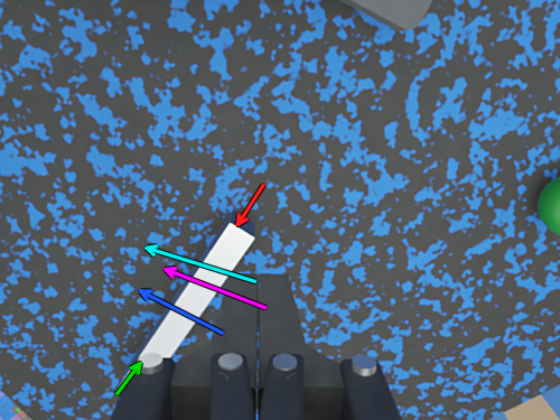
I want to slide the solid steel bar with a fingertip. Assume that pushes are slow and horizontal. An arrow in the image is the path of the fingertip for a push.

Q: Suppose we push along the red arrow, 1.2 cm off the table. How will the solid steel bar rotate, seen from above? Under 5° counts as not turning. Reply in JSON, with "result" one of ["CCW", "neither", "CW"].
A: {"result": "neither"}
